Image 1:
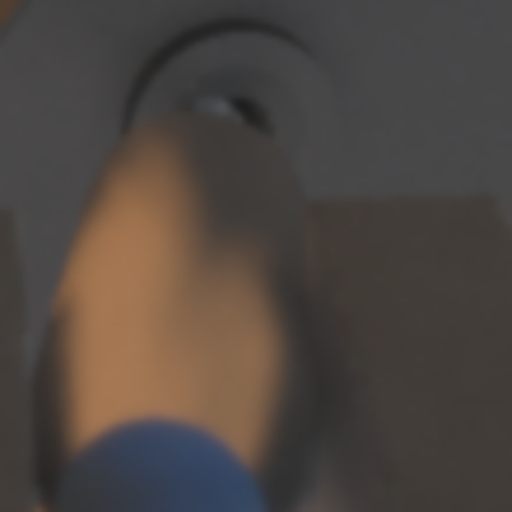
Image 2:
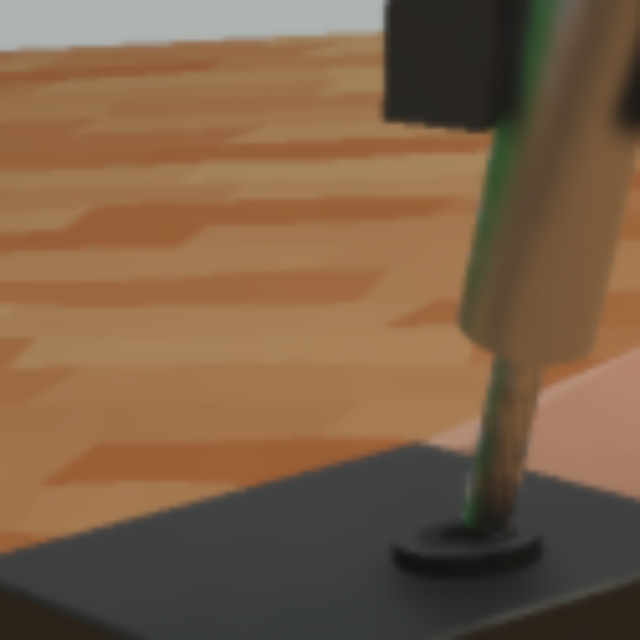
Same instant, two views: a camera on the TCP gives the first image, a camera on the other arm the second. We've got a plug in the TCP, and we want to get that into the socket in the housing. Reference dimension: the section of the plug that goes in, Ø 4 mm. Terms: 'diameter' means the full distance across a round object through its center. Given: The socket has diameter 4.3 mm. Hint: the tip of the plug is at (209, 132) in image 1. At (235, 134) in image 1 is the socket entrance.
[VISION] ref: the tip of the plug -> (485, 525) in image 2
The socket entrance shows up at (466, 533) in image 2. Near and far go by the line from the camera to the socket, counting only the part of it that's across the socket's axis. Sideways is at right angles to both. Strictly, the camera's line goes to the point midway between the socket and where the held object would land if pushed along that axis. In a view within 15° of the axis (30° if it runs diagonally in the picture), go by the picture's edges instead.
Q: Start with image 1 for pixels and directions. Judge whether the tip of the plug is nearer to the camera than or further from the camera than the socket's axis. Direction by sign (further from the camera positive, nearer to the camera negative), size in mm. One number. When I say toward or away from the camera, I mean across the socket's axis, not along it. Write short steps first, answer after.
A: Image 1: tip at (209, 132), socket at (235, 134)
Image 2: tip at (485, 525), socket at (466, 533)
Let g be the gap along the axis, d the offset away from image 1's camera, and s the offset to the right in image 1
s ≈ -1.2 mm
In image 1 it looks -0.8 mm out along the axis: 0.51 g + 0.86 d + 0.01 s = -0.8
In image 2 it looks 0.5 mm out along the axis: 0.96 g + 0.27 d - 0.08 s = 0.5
Solving: g = 0.8 mm, d = -1.4 mm
So: -1.4
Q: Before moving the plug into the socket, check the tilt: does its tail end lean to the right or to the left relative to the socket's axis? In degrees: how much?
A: Left, 9 deg
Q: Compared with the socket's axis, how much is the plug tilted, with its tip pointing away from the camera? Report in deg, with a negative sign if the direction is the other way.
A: 20
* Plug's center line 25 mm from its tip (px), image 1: (192, 268)
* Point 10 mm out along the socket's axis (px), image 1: (291, 221)
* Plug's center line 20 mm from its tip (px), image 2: (531, 305)
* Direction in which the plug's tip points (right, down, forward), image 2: [-0.12, 0.88, 0.45]
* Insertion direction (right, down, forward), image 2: [0.09, 0.98, 0.17]
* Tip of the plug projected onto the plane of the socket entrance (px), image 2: (486, 536)
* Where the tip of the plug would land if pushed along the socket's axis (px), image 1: (205, 125)
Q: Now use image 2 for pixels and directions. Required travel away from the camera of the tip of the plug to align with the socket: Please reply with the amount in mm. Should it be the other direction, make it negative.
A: 1.1
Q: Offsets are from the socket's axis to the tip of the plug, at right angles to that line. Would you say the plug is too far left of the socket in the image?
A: No
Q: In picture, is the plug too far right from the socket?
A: Yes
